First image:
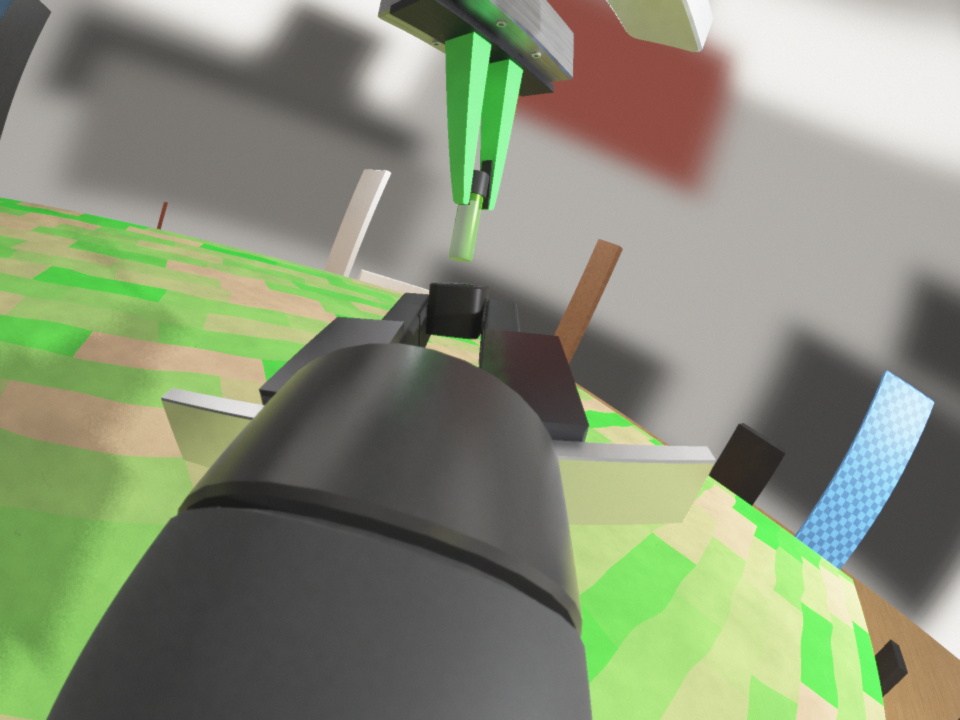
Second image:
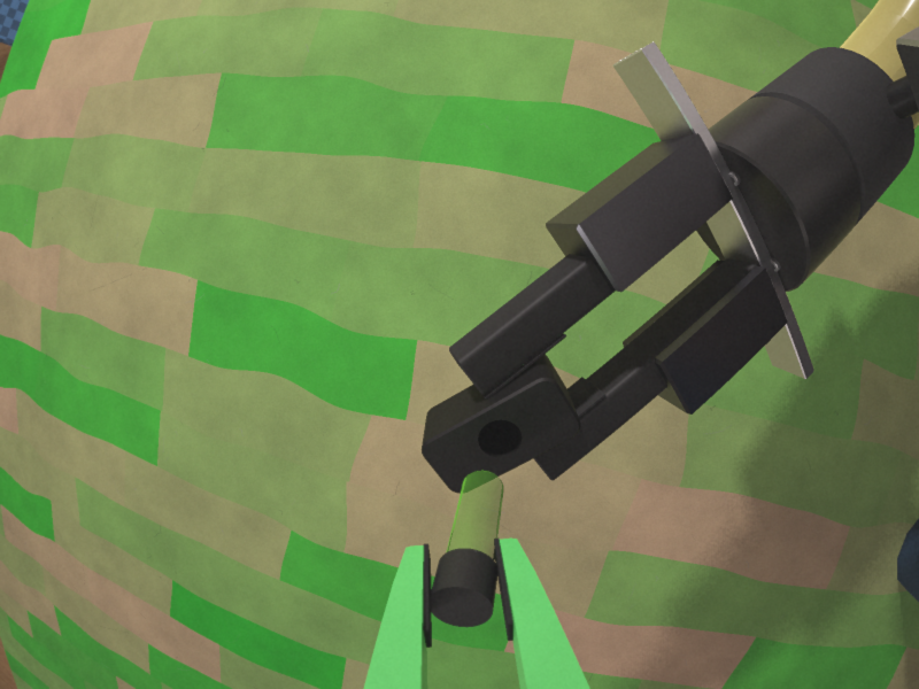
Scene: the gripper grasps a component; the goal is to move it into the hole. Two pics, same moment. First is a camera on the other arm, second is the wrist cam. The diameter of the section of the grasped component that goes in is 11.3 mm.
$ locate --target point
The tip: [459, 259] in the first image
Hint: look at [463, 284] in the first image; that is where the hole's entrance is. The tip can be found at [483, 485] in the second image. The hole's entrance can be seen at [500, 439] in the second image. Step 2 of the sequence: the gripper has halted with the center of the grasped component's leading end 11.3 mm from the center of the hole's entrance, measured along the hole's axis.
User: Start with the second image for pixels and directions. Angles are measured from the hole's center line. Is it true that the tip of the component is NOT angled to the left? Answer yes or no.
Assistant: yes

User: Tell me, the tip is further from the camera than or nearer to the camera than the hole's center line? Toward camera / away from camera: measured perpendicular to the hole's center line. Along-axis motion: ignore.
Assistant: Further

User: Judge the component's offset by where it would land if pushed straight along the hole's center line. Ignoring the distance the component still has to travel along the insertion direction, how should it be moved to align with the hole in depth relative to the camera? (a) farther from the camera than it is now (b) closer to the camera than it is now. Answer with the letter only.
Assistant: b

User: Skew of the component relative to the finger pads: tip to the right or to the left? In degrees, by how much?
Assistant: 11.3 deg right
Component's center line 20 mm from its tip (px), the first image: [467, 219]
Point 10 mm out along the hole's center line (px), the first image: [466, 262]
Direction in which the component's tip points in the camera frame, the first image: [-0.17, 0.98, 0.10]
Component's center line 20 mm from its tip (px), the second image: [474, 534]
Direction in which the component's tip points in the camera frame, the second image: [0.15, -0.37, 0.92]
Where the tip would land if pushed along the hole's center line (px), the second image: [482, 462]
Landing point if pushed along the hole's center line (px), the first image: [457, 283]
